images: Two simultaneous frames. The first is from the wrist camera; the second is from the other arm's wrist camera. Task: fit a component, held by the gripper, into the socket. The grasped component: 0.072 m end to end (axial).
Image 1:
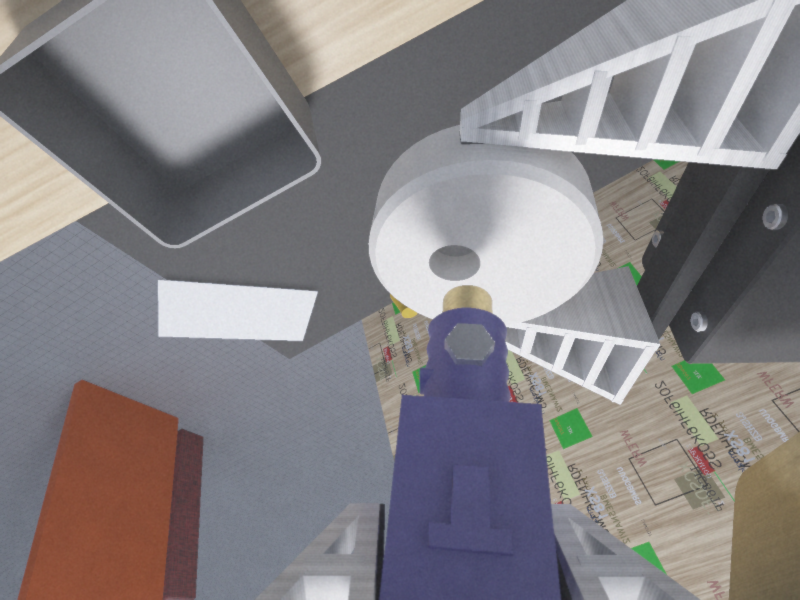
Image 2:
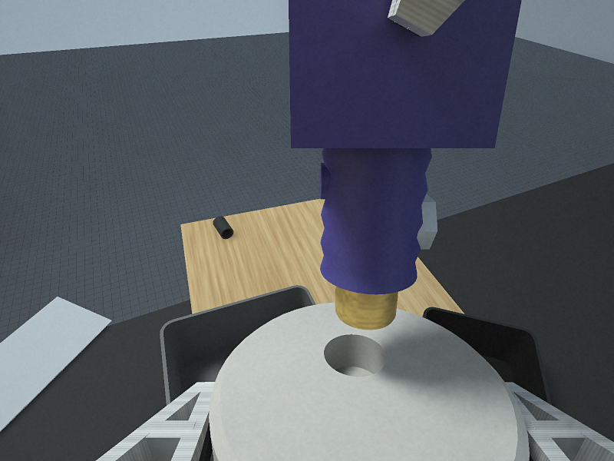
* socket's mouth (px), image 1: [454, 263]
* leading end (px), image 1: [467, 300]
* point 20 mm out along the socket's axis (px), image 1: [451, 332]
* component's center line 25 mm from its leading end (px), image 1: [466, 403]
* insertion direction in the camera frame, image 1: [0.10, -0.77, 0.64]
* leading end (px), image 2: [364, 312]
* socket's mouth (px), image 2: [354, 353]
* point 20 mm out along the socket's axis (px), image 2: [359, 263]
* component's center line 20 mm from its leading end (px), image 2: [372, 205]
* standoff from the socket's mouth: 11.8 mm
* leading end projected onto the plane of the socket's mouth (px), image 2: [361, 365]
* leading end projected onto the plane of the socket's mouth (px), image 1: [467, 261]
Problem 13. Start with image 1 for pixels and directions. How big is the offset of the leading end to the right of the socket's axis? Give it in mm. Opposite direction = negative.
3.1
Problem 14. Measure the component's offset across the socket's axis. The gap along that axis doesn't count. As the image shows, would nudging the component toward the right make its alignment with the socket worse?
Yes
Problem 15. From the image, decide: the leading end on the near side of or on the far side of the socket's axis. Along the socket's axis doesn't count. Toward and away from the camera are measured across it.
near side
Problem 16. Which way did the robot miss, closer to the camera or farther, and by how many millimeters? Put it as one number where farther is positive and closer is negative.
-0.8 mm
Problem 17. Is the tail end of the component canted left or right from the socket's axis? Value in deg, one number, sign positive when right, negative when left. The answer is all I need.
0
